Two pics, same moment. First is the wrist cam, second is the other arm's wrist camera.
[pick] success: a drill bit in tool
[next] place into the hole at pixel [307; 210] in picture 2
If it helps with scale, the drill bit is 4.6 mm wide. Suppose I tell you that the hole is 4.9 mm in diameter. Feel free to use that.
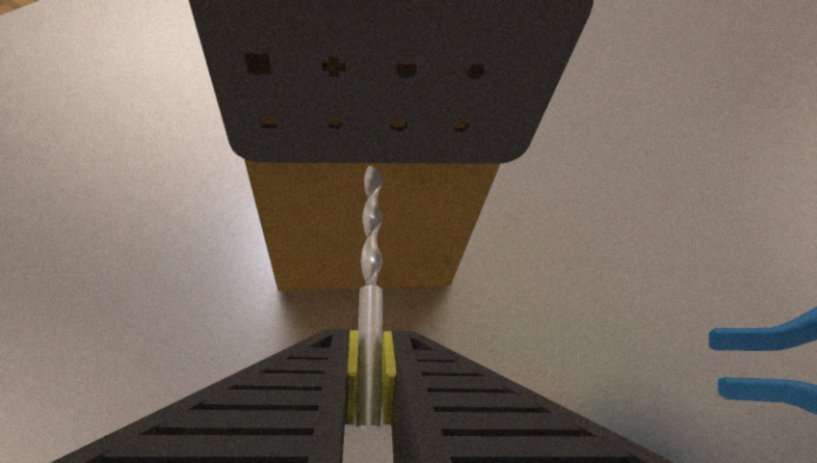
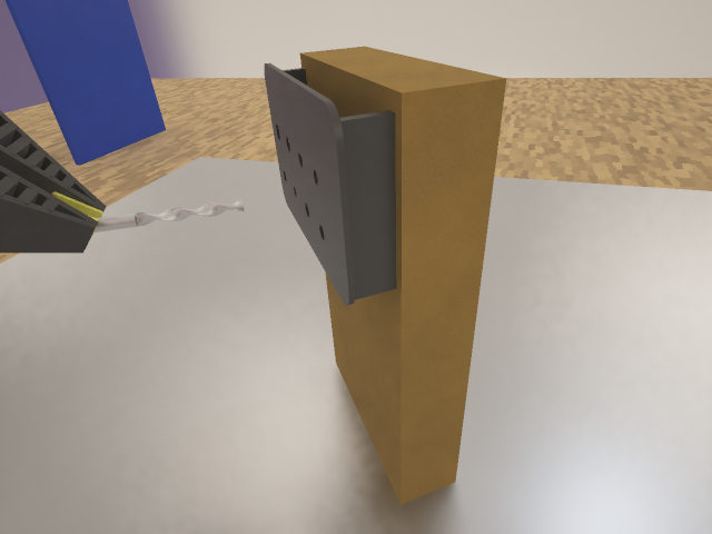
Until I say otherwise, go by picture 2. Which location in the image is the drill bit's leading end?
(243, 205)

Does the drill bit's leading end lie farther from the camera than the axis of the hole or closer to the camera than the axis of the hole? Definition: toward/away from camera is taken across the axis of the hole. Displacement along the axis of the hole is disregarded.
Farther

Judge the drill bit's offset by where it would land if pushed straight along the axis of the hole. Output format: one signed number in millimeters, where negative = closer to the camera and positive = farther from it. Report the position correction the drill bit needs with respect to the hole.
-6.7

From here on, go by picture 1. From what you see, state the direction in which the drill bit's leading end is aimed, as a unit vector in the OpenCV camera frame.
[-0.02, -0.80, 0.60]

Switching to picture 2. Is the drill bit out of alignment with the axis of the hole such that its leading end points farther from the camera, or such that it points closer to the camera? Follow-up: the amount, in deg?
Closer, 3.3 degrees

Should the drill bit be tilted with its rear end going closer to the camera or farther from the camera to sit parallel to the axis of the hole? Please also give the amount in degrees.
Closer, 3.3 degrees

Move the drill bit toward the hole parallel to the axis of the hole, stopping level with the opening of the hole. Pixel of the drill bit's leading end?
(300, 194)

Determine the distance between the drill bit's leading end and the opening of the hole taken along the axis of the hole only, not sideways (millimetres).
19.8 mm

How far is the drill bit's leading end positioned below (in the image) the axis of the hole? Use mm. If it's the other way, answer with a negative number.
-5.7

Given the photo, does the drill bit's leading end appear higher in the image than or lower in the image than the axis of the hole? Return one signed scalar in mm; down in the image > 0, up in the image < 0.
-5.7

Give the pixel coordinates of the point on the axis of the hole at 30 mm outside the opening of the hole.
(216, 228)

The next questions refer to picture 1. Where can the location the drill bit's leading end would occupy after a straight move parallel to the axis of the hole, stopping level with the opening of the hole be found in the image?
(369, 117)

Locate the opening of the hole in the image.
(399, 124)

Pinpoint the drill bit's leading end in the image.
(373, 171)

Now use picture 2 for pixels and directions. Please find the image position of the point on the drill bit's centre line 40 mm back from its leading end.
(115, 222)

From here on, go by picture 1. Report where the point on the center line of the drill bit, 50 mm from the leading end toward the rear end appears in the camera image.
(369, 371)

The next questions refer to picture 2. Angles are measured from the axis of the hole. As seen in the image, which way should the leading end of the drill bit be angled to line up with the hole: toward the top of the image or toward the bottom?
top

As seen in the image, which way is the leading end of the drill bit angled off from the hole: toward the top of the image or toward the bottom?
bottom

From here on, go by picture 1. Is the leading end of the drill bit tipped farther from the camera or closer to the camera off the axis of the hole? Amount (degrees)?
Farther, 2.6 degrees

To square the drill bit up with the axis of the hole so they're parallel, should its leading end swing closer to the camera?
Yes
